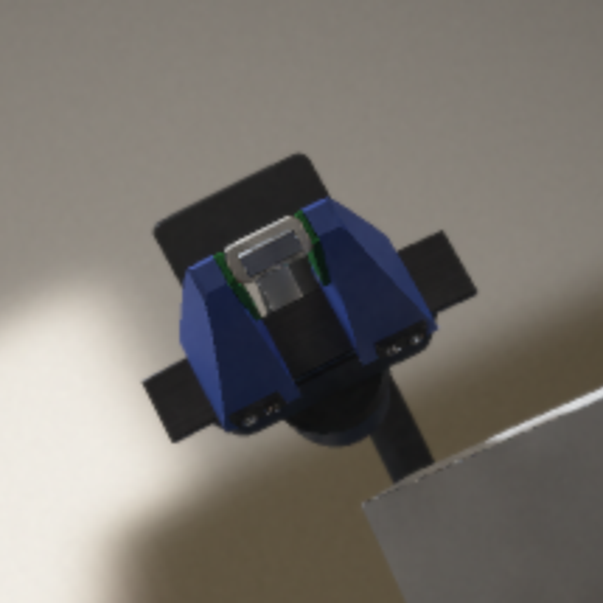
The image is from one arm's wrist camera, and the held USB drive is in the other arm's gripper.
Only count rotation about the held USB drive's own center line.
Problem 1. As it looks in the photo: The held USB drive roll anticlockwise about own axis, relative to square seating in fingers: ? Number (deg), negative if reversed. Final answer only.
0
